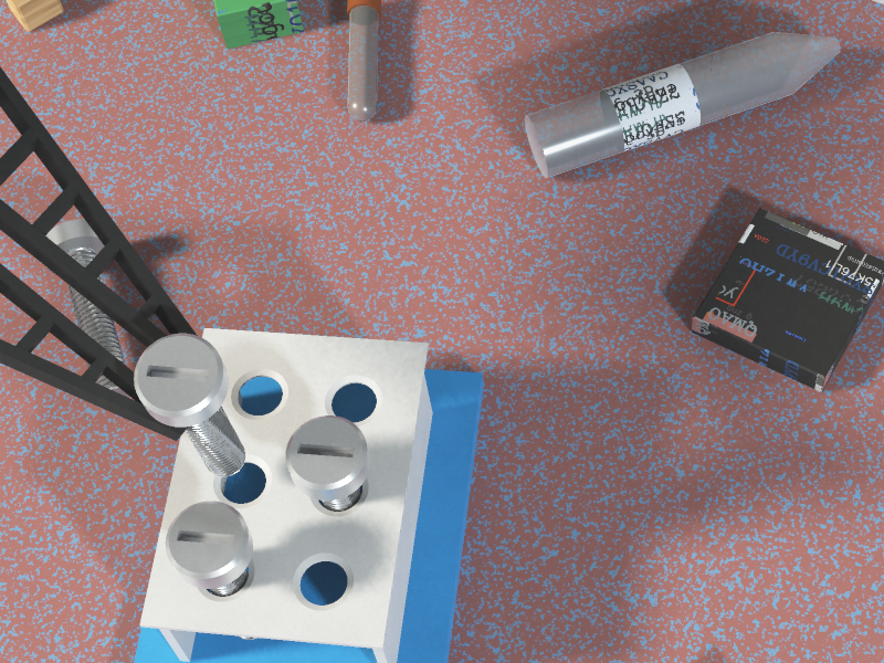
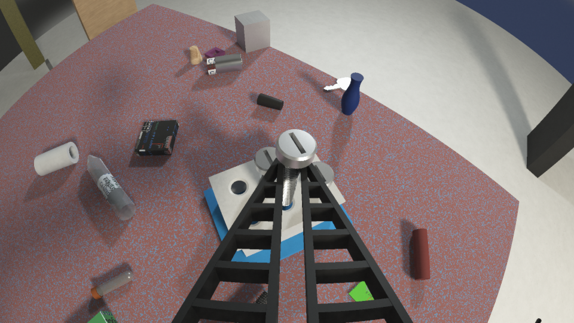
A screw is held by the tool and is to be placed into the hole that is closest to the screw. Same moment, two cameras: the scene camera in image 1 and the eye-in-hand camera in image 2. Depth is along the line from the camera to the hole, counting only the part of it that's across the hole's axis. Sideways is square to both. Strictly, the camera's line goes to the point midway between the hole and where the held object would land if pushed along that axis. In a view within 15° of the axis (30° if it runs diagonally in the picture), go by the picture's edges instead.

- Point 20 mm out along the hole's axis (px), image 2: [284, 191]
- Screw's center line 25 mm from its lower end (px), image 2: [288, 181]
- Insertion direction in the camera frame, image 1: [0.09, 0.49, 0.87]
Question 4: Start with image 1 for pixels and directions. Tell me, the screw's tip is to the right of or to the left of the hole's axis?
Left
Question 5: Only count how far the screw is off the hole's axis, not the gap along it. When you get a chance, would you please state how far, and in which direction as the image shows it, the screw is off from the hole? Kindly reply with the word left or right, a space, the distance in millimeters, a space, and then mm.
left 1.6 mm
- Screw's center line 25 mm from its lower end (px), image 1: [208, 428]
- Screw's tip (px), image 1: [225, 457]
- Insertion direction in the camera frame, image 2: [-0.05, 0.53, 0.85]
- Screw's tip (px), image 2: [284, 199]
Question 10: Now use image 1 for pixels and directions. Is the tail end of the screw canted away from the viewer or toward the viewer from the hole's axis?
Toward
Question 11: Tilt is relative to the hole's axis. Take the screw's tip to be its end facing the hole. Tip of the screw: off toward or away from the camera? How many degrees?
Away, 6°
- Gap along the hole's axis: 12.6 mm
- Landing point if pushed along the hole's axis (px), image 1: [234, 476]
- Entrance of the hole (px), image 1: [242, 481]
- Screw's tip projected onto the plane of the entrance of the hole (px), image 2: [284, 205]
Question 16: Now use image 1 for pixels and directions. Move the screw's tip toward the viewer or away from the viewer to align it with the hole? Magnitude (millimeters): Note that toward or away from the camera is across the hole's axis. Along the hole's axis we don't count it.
2.5 mm toward
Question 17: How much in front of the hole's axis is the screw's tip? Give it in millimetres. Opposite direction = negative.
-2.5
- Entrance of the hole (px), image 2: [284, 202]
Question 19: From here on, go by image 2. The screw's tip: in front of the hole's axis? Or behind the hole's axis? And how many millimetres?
3.0 mm in front
